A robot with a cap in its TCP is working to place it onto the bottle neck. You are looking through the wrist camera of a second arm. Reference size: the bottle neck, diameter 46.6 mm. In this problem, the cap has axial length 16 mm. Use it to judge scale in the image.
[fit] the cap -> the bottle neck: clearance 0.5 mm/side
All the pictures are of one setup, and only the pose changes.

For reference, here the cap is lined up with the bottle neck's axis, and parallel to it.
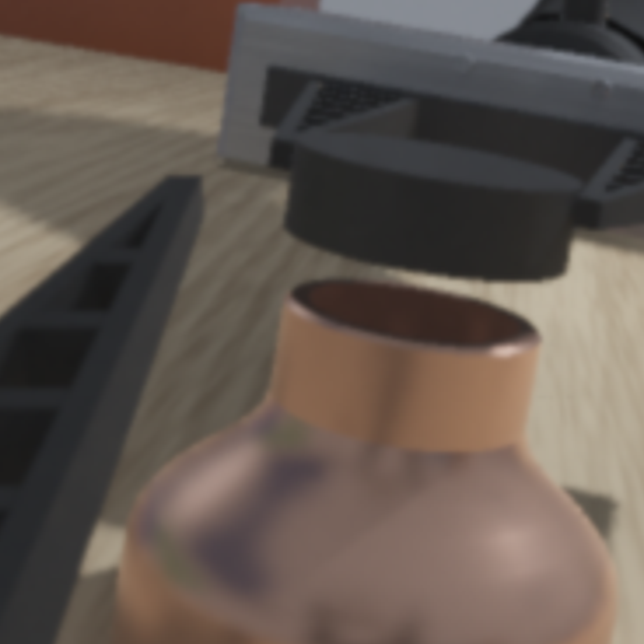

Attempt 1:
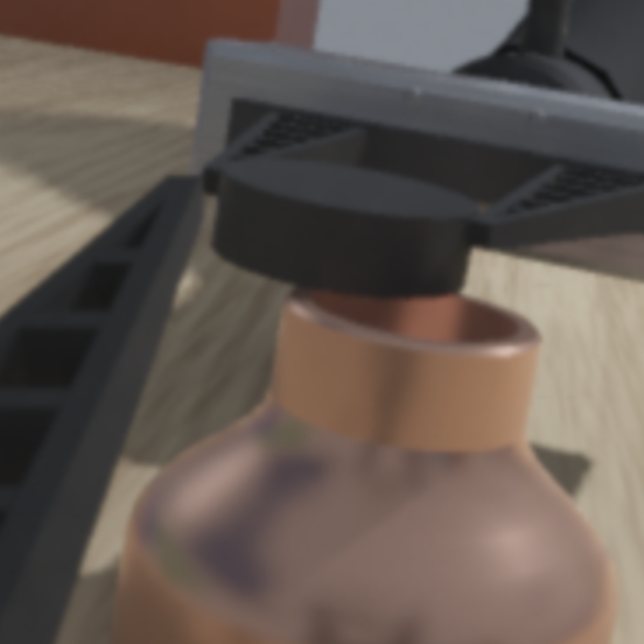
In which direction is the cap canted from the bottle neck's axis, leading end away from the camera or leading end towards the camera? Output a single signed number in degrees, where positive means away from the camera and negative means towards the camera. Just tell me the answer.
0.7

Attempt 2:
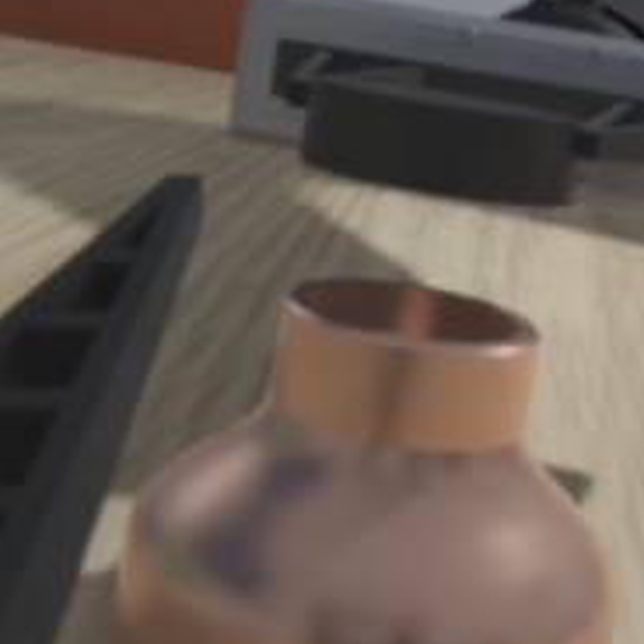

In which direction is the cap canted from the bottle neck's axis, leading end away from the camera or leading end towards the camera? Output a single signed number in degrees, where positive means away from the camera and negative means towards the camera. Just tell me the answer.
-1.7

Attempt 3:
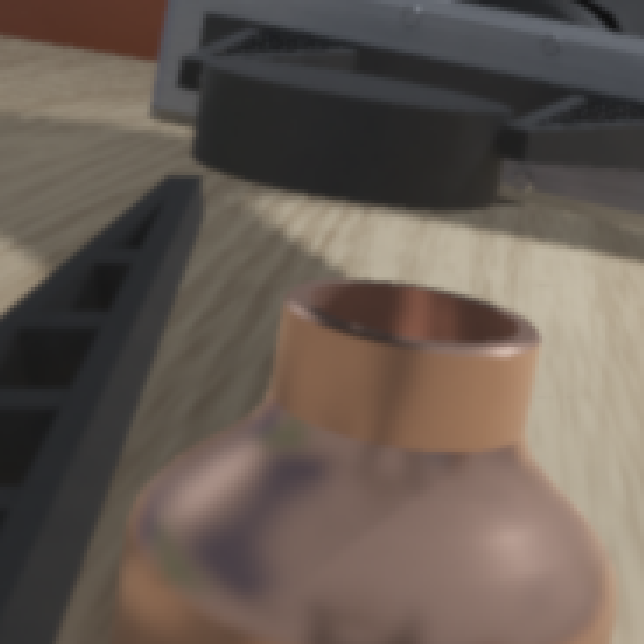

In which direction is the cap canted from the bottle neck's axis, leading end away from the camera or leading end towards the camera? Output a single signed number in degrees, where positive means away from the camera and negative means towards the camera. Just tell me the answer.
0.0
